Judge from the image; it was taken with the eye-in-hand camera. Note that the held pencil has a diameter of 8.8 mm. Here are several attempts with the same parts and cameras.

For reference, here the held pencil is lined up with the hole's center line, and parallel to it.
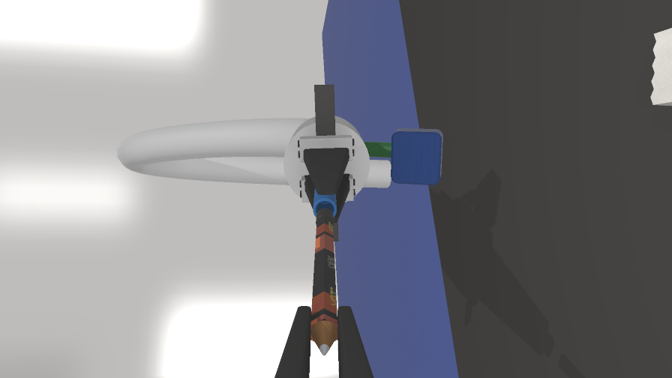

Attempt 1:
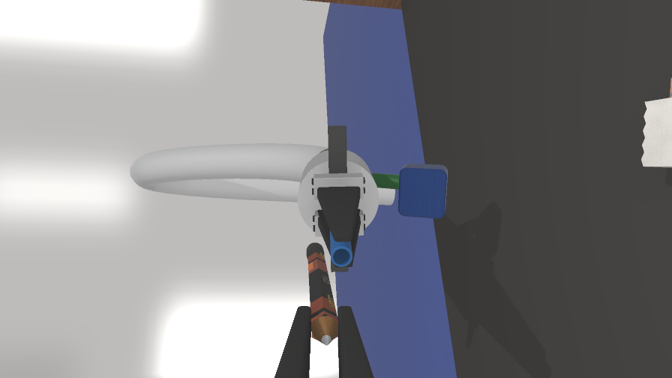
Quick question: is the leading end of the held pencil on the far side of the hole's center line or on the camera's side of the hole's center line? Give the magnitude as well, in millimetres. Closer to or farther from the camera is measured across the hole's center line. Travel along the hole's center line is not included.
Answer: 14.7 mm to the camera's side

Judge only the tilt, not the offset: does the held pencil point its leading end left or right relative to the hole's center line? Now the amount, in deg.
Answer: 3° left
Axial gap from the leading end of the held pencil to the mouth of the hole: 28.1 mm

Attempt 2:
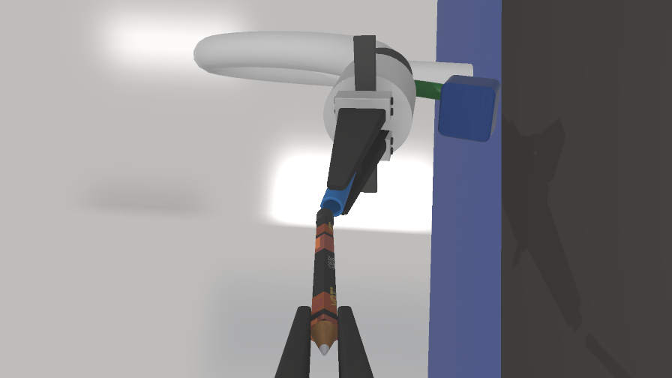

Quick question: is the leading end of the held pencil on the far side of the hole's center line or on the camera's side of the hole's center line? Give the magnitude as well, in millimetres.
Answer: 2.8 mm to the camera's side

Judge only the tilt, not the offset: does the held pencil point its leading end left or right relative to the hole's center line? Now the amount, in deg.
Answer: 6° left
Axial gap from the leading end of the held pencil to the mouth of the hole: 13.5 mm

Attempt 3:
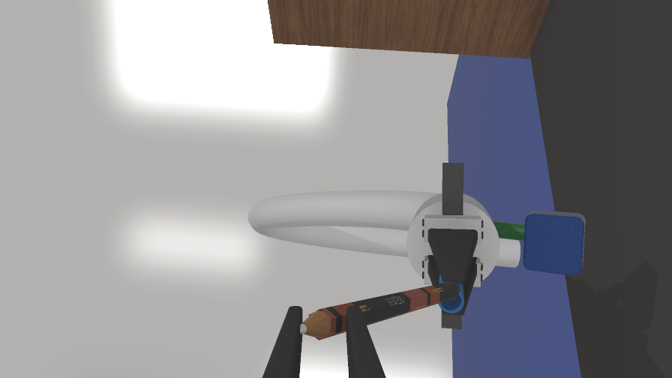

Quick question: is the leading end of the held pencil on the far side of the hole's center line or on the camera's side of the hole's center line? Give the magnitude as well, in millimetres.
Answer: 6.6 mm to the camera's side

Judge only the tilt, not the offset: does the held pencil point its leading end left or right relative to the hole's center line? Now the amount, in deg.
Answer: 19° right
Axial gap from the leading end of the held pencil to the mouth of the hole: 4.1 mm

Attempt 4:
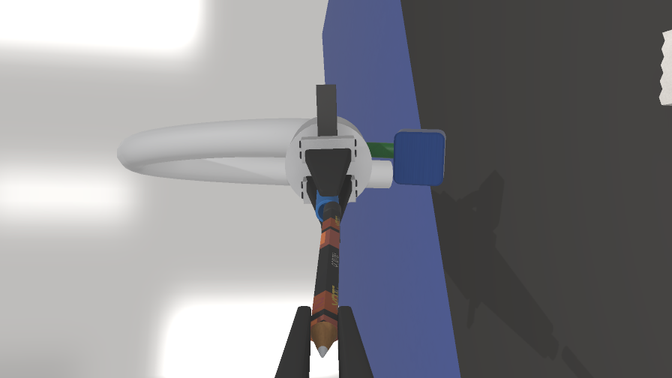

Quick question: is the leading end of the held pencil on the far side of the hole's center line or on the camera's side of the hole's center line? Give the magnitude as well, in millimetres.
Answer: 3.5 mm to the camera's side

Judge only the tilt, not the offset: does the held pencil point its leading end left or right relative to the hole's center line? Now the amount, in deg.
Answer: 2° right
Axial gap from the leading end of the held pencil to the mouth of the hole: 6.7 mm

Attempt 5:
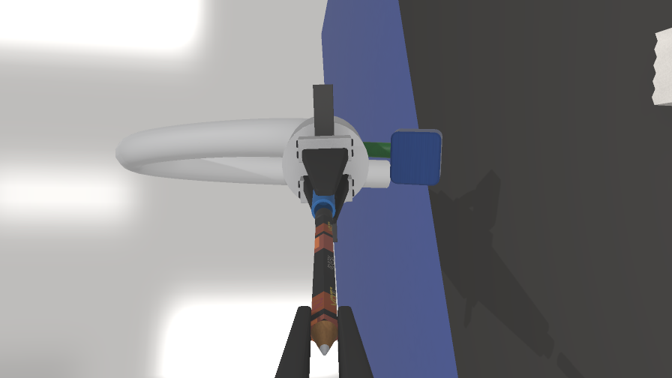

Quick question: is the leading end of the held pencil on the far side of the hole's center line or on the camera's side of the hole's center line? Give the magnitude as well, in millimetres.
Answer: 0.1 mm to the camera's side

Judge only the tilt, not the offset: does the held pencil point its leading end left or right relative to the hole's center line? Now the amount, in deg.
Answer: 0°
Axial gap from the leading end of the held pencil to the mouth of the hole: 8.5 mm

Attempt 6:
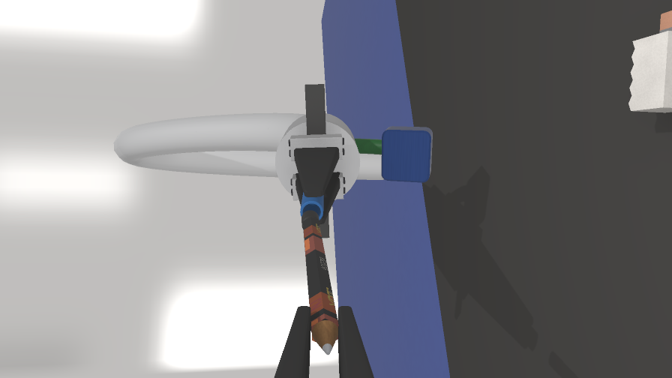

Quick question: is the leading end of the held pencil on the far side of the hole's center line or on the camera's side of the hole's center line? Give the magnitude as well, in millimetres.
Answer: 2.7 mm to the camera's side

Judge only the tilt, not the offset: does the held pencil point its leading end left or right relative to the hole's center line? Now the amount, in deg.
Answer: 4° left
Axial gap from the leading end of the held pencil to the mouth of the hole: 18.3 mm

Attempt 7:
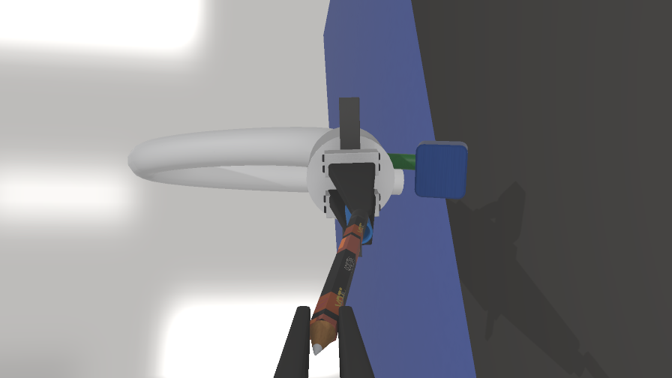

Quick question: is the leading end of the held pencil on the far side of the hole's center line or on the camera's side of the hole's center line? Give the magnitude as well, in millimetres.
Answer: 8.6 mm to the camera's side

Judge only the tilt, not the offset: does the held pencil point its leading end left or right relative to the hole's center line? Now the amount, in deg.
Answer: 9° right
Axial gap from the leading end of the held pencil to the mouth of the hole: 0.9 mm
